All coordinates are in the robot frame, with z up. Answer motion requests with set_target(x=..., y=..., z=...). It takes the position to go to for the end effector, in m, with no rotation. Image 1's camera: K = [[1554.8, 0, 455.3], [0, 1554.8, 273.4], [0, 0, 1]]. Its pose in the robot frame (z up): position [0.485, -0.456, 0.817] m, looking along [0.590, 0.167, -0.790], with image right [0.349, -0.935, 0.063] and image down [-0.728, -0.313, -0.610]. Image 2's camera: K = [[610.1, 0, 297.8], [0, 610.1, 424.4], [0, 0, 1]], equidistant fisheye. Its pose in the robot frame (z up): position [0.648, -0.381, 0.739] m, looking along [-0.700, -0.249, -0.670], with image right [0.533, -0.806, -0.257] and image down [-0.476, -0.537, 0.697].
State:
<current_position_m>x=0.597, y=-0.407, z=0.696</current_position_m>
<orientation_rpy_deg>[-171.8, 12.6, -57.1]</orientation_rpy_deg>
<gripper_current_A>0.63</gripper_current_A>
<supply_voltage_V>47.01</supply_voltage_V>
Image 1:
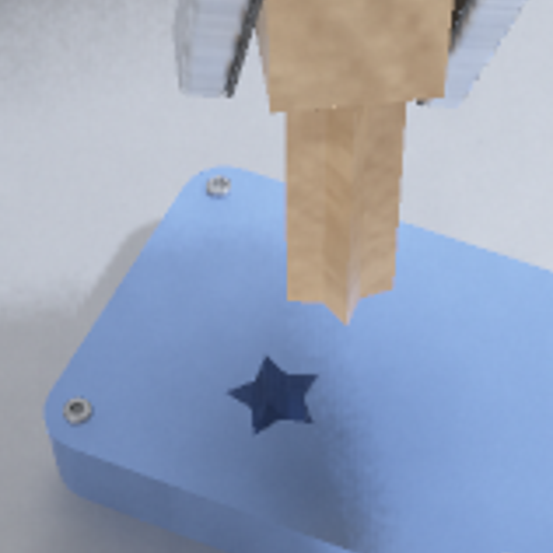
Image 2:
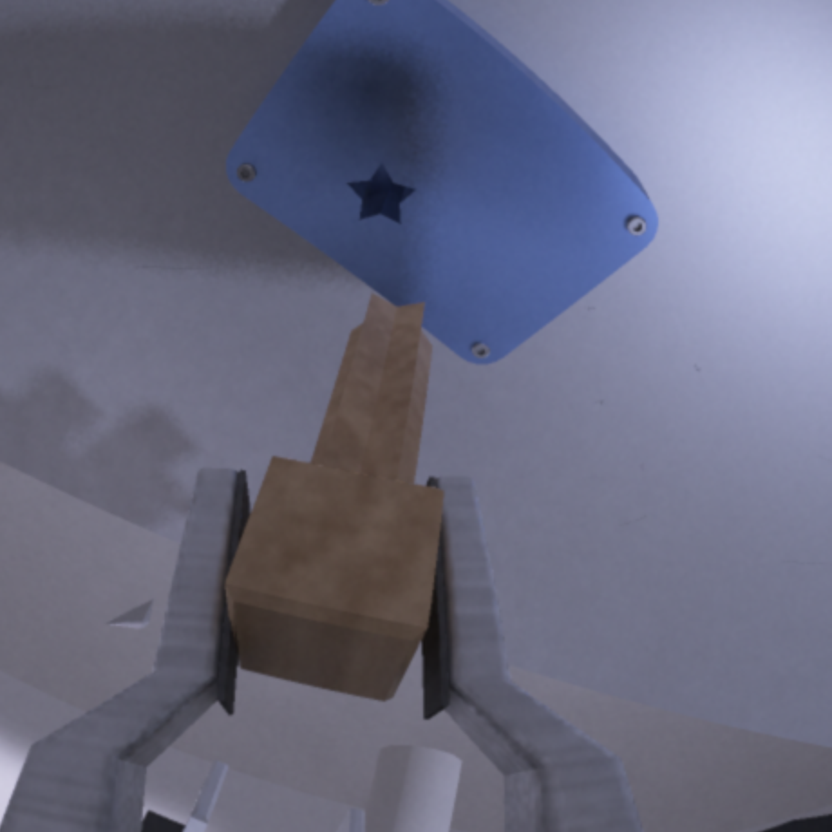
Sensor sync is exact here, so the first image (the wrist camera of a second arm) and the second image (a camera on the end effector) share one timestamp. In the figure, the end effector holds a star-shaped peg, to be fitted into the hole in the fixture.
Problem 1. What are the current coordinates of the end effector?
x=0.597, y=-0.407, z=0.696
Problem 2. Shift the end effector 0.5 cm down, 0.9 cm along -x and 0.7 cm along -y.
set_target(x=0.588, y=-0.414, z=0.691)
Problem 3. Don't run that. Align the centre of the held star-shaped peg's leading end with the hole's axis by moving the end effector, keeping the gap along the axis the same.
set_target(x=0.598, y=-0.397, z=0.696)
